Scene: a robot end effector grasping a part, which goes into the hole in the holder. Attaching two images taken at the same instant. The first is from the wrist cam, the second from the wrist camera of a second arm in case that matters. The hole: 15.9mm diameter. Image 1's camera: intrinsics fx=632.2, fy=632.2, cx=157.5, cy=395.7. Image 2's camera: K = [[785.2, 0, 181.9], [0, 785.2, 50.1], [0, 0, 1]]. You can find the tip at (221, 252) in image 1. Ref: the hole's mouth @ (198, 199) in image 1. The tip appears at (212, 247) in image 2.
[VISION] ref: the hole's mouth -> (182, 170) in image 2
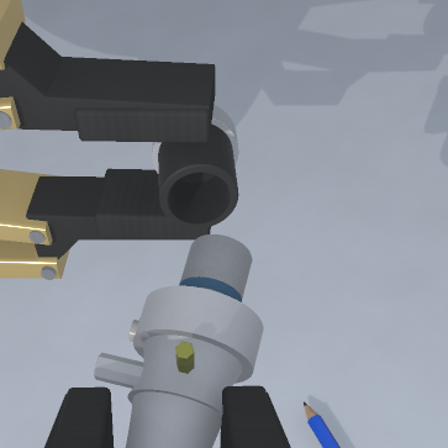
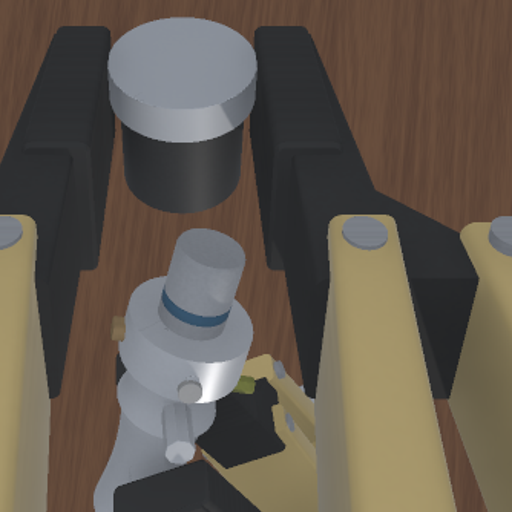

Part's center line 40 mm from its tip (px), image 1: (175, 420)
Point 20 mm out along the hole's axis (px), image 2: (182, 246)
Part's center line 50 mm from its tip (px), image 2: (153, 442)
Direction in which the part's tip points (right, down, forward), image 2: [0.24, -0.92, -0.32]
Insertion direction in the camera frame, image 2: [0.00, -0.80, -0.60]
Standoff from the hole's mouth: 25 mm
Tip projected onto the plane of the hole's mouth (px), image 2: (215, 154)
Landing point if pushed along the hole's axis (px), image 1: (214, 178)
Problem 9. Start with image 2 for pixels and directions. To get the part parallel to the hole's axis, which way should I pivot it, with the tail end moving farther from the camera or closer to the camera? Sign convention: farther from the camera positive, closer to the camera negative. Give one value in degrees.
18
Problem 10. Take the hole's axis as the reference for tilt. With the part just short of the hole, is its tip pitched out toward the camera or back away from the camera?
Back away from the camera
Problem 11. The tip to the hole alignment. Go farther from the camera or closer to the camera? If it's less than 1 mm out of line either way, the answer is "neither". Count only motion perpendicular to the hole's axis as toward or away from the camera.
Closer
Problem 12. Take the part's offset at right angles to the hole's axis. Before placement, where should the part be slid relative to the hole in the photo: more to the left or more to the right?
It should be slid more to the left.
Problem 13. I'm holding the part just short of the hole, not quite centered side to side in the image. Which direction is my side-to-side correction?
Leftward.
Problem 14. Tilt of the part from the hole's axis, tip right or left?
Right
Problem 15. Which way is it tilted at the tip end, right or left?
right
